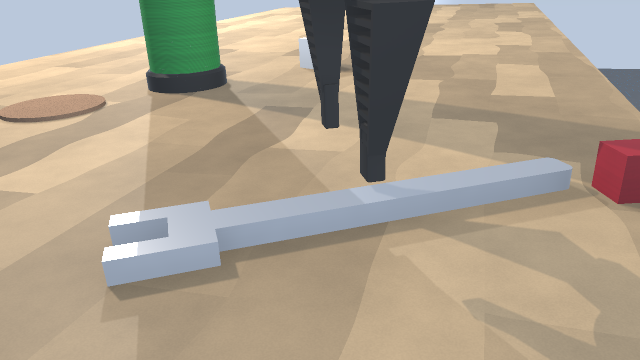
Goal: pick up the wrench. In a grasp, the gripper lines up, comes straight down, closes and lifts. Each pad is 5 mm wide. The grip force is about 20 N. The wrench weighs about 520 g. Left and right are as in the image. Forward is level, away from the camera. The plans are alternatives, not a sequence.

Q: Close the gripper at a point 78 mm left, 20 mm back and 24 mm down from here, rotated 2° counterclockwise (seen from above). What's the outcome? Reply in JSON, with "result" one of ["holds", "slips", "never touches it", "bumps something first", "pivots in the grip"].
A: {"result": "never touches it"}

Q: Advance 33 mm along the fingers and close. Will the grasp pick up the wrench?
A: Yes.

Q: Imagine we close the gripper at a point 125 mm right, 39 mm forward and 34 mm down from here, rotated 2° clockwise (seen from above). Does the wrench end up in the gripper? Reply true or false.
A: false

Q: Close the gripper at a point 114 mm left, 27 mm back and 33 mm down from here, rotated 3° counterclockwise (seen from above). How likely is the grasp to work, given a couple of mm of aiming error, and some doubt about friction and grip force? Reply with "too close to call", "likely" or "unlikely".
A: unlikely

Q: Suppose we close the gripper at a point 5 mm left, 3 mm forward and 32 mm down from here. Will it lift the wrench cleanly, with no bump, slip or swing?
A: Yes.

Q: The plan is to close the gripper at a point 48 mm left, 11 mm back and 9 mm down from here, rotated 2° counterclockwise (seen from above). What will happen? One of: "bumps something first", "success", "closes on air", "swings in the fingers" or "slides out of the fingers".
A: closes on air
